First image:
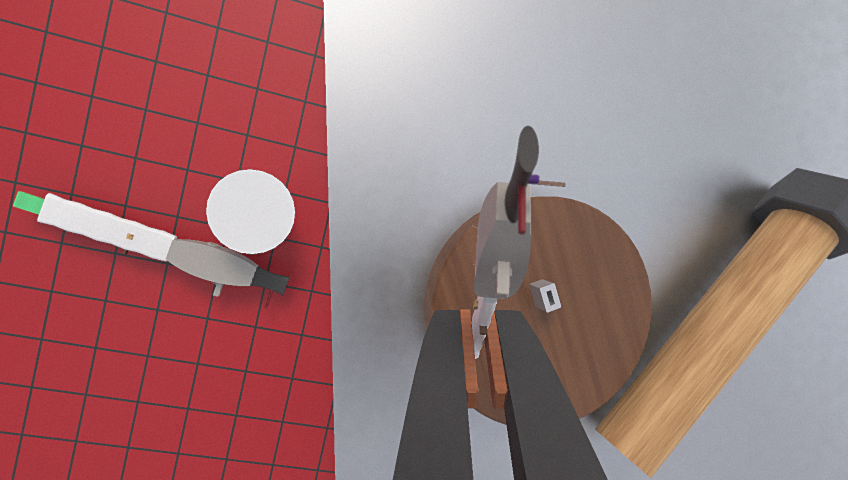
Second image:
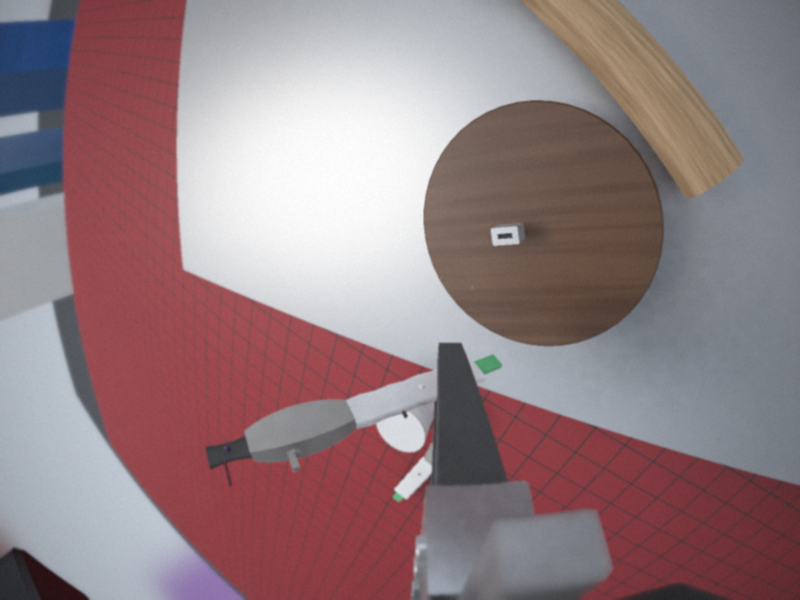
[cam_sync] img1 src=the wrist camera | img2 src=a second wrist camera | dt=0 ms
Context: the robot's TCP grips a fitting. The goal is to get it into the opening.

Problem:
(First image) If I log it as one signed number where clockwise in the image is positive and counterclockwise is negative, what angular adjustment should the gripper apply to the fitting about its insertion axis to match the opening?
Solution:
-27°

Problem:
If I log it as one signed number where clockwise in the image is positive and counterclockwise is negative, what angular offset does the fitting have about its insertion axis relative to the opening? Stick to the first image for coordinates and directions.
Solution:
27°

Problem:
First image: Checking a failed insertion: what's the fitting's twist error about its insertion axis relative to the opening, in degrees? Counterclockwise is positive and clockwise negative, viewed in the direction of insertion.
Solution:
-27°

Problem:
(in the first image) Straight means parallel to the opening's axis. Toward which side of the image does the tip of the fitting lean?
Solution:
Right

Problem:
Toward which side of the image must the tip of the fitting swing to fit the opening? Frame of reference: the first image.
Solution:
Left

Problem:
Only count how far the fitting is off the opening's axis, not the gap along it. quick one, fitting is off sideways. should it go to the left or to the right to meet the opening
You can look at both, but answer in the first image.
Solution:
to the right

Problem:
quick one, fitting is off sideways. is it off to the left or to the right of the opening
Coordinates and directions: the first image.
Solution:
to the left

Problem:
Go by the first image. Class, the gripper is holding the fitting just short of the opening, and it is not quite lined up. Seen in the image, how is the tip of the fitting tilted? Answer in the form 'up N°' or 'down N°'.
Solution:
down 33°

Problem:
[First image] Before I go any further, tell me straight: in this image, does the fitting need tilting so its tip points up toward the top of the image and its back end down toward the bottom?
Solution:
Yes

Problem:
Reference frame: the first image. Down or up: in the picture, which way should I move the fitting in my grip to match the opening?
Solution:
up

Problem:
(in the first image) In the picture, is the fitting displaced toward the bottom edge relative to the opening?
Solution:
Yes
